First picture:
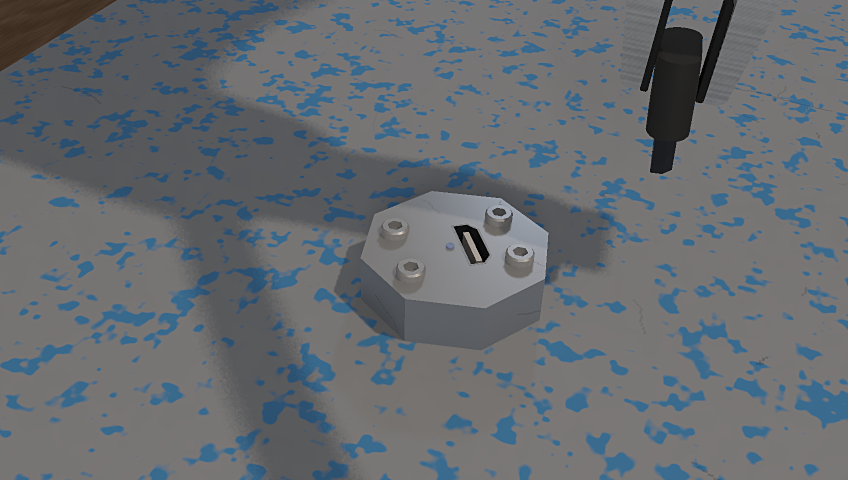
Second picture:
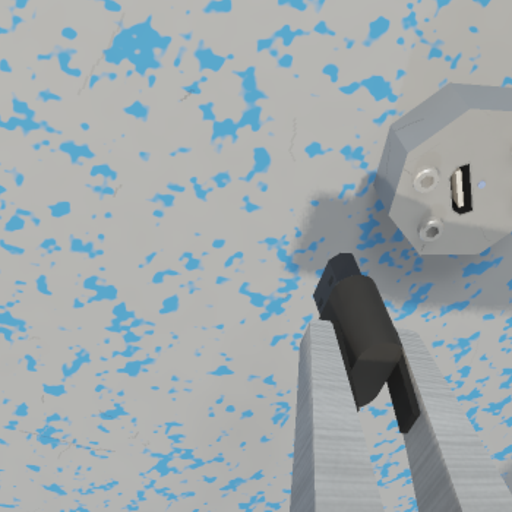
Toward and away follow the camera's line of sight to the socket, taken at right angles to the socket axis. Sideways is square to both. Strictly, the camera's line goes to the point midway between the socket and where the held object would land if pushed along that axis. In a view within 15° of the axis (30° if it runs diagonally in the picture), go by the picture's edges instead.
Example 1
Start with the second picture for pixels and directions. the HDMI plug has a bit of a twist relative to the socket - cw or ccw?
cw
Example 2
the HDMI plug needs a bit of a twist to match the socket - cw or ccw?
ccw
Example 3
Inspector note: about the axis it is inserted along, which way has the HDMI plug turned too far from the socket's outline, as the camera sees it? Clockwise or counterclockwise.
clockwise
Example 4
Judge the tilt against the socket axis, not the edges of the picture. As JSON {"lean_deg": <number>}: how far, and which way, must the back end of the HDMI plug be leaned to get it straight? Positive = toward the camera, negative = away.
{"lean_deg": 3}
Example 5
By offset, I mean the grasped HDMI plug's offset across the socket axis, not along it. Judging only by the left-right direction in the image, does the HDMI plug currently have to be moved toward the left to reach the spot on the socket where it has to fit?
No
